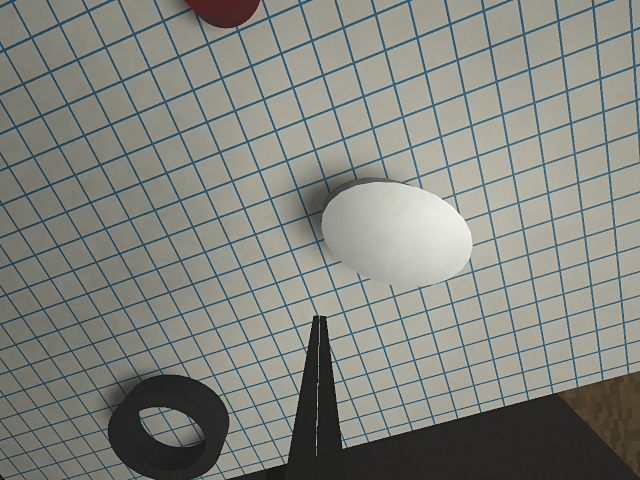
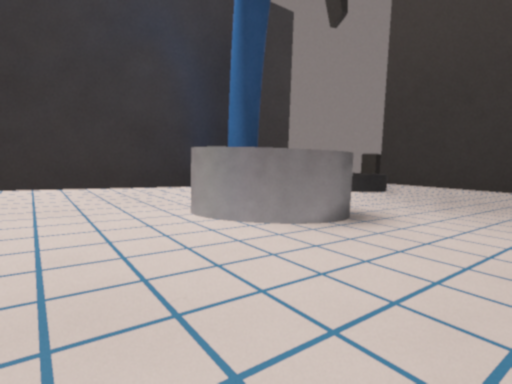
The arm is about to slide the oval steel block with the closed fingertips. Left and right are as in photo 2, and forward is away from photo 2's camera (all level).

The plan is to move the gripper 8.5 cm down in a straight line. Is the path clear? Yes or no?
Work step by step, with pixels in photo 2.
Path of the gripper's tip: (338, 22) to (332, 141)
Height above the table: 13.7 cm to 5.2 cm
Nothing is in the way.
Answer: Yes
